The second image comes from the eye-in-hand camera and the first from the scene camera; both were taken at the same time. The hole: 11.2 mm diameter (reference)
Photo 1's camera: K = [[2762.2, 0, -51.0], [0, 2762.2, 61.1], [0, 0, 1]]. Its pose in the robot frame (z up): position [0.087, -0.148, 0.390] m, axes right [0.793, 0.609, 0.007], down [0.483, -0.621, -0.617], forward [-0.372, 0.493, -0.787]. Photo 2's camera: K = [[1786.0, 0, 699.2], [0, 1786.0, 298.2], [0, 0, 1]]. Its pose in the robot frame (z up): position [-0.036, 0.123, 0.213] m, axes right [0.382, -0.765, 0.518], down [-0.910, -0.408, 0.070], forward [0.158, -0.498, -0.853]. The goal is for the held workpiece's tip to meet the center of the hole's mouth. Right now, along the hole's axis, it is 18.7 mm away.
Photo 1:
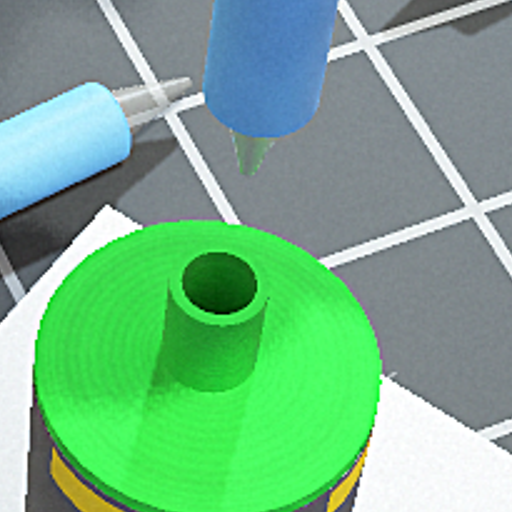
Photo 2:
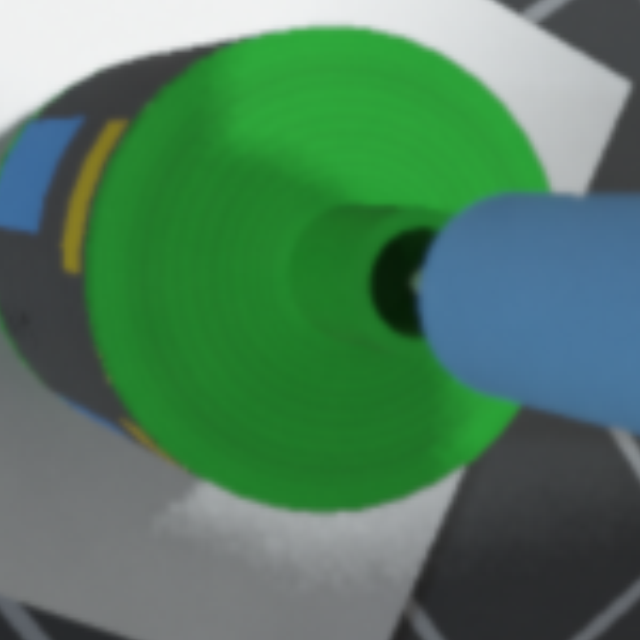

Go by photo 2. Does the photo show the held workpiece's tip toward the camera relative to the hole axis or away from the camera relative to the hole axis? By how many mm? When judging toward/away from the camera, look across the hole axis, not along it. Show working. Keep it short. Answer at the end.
Photo 2: tip at (424, 282), hole at (422, 283)
Photo 1: tip at (247, 170), hole at (219, 283)
Let g be the gap along the axis, d the offset away from photo 2's camera, and s the offset downward in photo 2
s ≈ -0.1 mm
In photo 2 it looks 0.1 mm out along the axis: 0.39 g + 0.92 d = 0.1
In photo 1 it looks 16.7 mm out along the axis: 0.56 g - 0.81 d + 0.16 s = 16.7
Solving: g = 18.6 mm, d = -7.8 mm
=> Toward, 7.8 mm

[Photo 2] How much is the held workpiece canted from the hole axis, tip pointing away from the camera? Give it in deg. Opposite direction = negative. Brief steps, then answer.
Tip at (424, 282)
30 mm back along its center line: (583, 304)
If it were straight, that would be at (582, 308)
The difference has a component of 0.2 px toward the camera
At about 12.13 px/mm, that's 0.2 / 12.13 = 0.0 mm
Its back end leans asin(0.0 / 30) = 0° that way
=> 0
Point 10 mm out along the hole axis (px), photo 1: (225, 244)
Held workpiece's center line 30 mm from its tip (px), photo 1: (269, 41)
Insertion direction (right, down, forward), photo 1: [-0.01, 0.62, 0.79]
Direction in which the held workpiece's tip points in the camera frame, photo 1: [-0.01, 0.62, 0.79]
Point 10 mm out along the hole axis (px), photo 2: (463, 289)
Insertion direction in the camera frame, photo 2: [-0.52, -0.07, 0.85]
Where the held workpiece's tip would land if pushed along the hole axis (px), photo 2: (349, 270)
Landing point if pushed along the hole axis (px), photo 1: (236, 243)

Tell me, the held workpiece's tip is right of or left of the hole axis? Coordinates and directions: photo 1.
Right

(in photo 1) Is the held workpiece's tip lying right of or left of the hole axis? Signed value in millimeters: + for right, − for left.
1.6
